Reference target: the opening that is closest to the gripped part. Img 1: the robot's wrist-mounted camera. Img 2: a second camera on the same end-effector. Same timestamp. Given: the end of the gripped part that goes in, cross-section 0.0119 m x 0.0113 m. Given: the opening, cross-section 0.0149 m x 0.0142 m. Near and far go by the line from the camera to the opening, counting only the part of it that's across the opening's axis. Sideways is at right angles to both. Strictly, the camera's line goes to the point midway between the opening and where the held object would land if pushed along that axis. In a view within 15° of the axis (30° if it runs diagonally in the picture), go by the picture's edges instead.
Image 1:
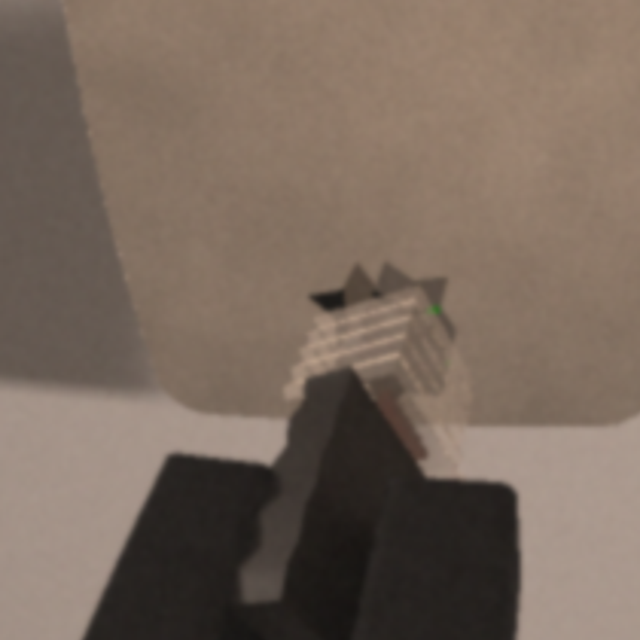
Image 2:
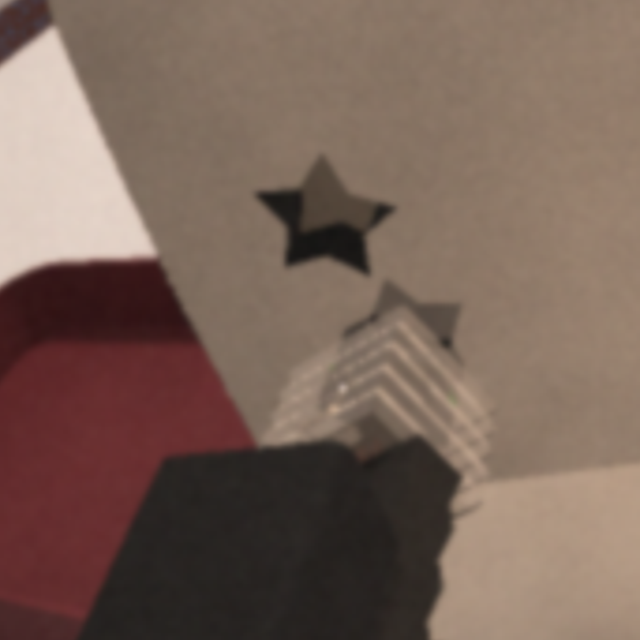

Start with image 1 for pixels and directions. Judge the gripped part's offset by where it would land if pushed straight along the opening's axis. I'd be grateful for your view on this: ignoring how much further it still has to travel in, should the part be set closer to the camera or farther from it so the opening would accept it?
farther

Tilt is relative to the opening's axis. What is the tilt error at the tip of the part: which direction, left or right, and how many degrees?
Right, 2°

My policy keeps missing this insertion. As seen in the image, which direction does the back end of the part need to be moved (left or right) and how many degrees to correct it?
Right, 2 degrees

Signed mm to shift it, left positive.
5.1 mm

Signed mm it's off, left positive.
-5.1 mm

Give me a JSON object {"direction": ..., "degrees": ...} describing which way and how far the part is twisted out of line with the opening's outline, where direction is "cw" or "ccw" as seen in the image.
{"direction": "ccw", "degrees": 22}

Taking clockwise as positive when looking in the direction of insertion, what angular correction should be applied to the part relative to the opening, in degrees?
22°

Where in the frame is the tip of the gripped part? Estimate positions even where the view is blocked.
(409, 302)

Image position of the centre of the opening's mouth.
(363, 312)

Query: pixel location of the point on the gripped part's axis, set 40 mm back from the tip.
(328, 591)

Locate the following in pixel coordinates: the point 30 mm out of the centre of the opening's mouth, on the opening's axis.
(315, 484)

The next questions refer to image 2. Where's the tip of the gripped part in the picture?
(410, 330)

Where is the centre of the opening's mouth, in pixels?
(324, 220)

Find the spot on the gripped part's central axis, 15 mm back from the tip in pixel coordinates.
(378, 437)

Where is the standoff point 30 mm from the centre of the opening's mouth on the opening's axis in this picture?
(235, 433)

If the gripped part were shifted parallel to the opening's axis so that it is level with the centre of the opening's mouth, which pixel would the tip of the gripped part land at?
(426, 274)

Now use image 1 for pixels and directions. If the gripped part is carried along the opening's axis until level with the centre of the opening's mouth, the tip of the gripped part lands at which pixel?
(419, 259)

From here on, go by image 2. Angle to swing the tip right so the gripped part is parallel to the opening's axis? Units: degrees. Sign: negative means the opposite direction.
-1
